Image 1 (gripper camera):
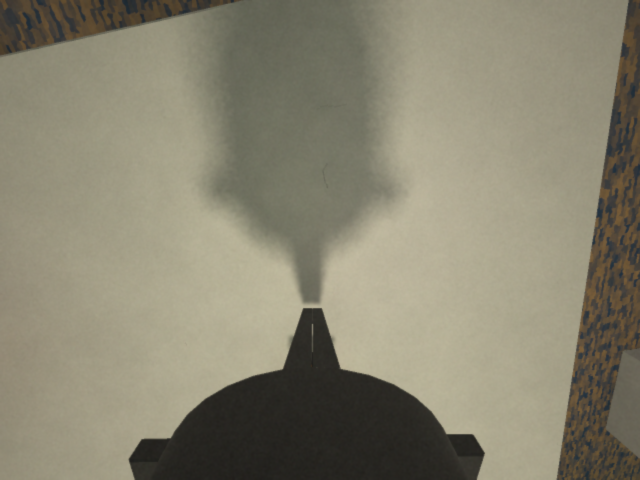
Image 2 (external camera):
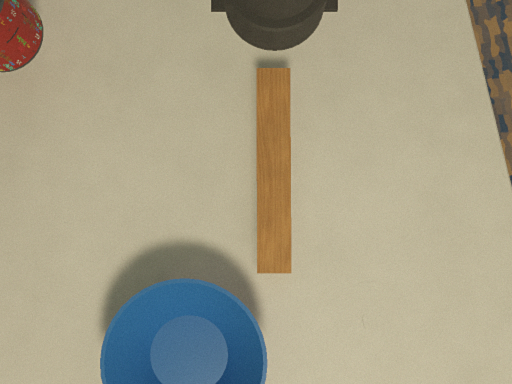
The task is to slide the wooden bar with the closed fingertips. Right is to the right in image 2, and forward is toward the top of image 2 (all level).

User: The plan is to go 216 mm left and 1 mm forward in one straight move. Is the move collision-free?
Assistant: No.
